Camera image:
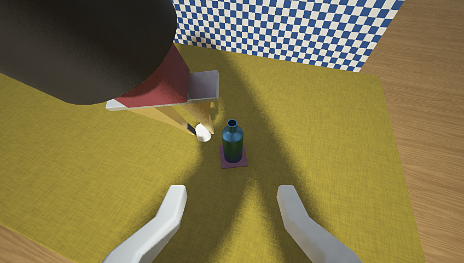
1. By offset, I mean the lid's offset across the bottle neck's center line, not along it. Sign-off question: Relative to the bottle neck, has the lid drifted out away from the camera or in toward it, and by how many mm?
In toward the camera, 18.9 mm
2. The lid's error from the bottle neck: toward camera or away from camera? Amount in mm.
Toward camera, 18.9 mm.
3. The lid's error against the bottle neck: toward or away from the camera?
Toward
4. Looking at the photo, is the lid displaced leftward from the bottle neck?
Yes
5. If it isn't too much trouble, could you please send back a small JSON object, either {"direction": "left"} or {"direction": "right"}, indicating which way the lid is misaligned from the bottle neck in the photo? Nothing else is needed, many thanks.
{"direction": "left"}
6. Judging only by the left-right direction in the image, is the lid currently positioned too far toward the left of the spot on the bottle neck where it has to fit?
Yes
